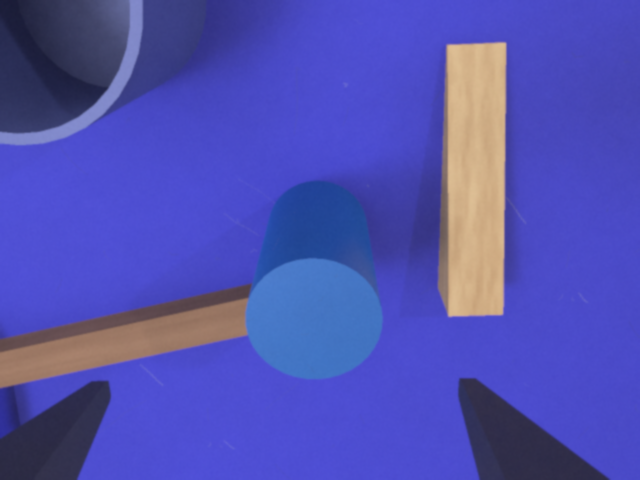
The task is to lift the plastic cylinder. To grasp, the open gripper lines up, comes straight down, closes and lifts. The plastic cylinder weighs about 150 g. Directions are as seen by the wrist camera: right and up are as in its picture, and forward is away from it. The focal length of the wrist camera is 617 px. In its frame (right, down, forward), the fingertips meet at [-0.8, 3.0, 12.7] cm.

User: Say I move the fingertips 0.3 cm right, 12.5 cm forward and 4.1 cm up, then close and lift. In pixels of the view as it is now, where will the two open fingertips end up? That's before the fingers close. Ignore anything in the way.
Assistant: [221, 213] and [397, 211]

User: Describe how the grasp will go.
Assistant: It slips out as the fingers close.

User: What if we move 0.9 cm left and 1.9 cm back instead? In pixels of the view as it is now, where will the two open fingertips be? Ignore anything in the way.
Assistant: [21, 414] and [431, 411]

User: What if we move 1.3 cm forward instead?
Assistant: [129, 374] and [445, 371]

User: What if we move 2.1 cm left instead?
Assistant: [6, 388] and [353, 385]

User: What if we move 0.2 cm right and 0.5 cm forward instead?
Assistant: [124, 383] and [460, 380]
